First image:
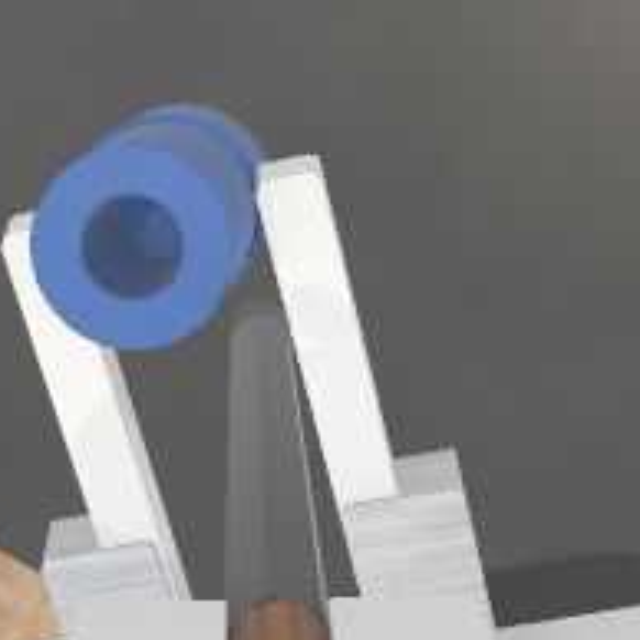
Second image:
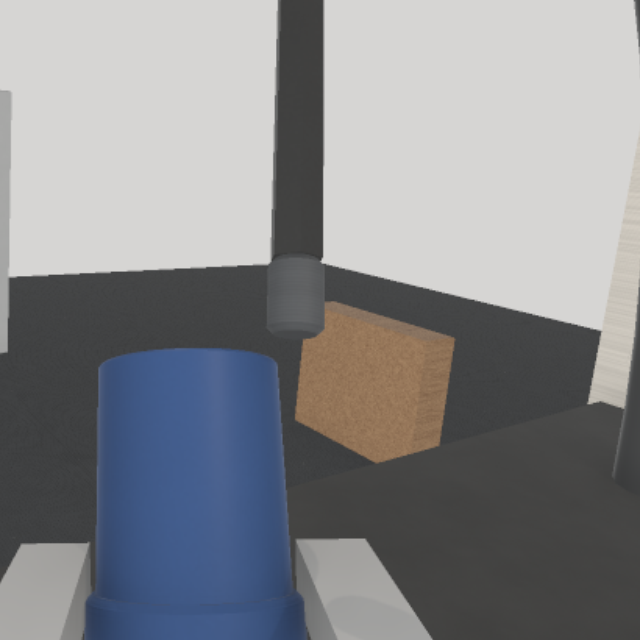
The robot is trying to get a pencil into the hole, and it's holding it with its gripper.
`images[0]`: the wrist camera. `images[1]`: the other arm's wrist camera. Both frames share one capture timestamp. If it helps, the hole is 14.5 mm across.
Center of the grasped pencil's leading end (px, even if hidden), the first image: (260, 328)
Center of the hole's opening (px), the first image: (131, 247)
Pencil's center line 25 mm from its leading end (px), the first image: (263, 376)
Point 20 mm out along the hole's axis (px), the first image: (104, 273)
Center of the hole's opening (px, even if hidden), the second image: (187, 366)
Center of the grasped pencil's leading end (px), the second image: (295, 334)
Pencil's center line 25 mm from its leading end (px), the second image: (297, 177)
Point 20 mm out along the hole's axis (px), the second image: (184, 252)
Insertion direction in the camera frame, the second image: [0.02, 0.95, -0.31]
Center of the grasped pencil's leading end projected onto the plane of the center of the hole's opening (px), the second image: (295, 345)
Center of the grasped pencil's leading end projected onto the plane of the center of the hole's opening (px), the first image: (261, 325)

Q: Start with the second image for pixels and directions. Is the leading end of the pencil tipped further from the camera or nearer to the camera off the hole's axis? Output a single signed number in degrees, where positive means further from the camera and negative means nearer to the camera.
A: +0.9

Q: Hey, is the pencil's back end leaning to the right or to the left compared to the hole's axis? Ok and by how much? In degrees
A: 5.1° right

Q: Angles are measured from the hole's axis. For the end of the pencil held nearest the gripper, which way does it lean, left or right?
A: right

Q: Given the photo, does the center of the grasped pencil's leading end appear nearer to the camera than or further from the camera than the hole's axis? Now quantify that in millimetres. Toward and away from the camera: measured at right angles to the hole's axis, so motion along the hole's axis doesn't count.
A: 12.9 mm nearer

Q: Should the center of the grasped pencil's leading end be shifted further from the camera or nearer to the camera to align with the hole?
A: Further

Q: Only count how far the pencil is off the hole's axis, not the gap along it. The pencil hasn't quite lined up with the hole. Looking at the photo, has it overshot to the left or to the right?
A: It has overshot to the right.

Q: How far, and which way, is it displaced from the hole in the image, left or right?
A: 16.8 mm right
